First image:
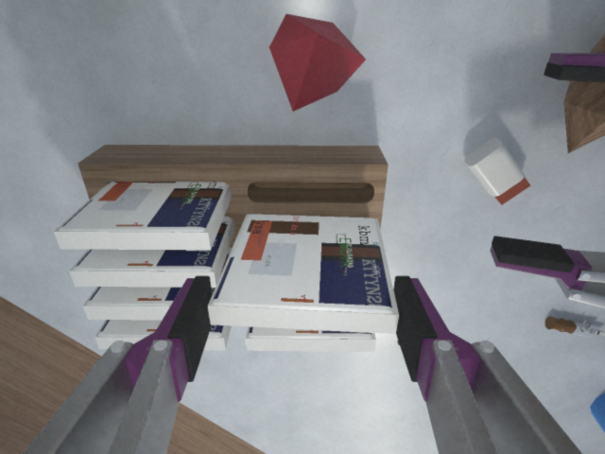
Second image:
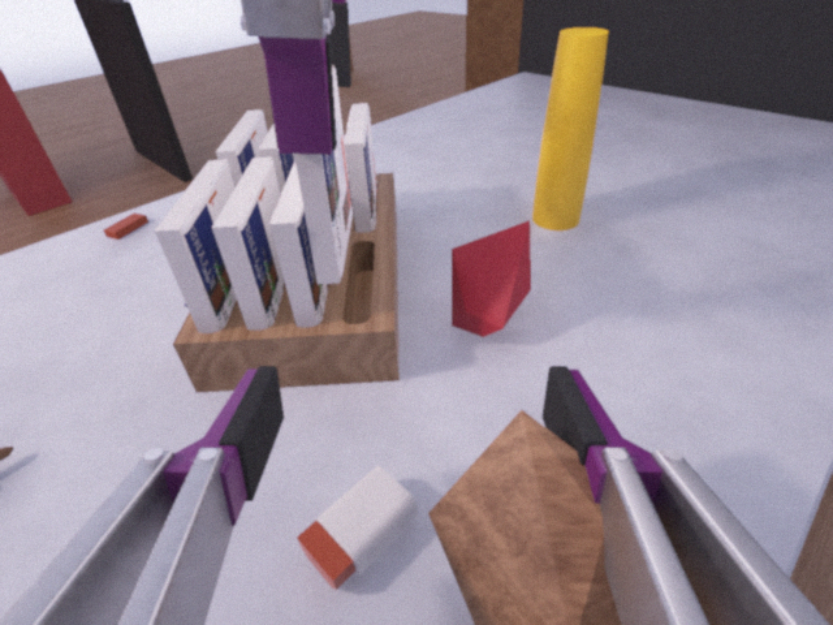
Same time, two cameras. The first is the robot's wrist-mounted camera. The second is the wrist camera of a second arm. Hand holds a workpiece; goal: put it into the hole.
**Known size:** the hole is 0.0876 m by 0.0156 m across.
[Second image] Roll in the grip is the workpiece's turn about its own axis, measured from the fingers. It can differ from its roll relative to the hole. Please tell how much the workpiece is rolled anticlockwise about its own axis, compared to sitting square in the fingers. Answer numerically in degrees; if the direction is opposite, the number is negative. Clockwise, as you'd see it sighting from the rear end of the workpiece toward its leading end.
0
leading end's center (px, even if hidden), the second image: (336, 243)
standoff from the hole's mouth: 25 mm
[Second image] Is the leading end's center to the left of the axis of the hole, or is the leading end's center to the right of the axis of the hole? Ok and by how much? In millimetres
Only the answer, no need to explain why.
11 mm left
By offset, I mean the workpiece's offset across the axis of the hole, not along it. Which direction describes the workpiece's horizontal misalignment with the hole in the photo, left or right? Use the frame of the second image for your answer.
Left
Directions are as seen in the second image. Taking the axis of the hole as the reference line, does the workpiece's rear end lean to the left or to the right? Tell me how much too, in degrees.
1° right
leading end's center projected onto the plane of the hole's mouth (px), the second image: (342, 278)
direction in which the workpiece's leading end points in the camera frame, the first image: [0.07, -0.49, 0.87]
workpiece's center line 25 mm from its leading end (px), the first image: (308, 244)
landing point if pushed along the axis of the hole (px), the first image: (310, 206)
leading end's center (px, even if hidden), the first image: (310, 224)
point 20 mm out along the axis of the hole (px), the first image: (311, 206)
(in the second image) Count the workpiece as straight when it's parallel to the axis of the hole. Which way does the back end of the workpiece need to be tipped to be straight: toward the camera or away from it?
The back end needs to be tipped toward the camera.
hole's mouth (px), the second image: (360, 277)
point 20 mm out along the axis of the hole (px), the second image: (356, 249)
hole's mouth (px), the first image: (310, 192)
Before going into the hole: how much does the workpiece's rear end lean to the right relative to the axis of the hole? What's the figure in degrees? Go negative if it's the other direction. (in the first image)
-3
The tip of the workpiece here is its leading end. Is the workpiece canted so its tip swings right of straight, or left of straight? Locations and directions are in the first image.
Right
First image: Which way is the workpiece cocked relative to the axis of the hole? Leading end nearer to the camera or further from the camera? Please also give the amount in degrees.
1° further
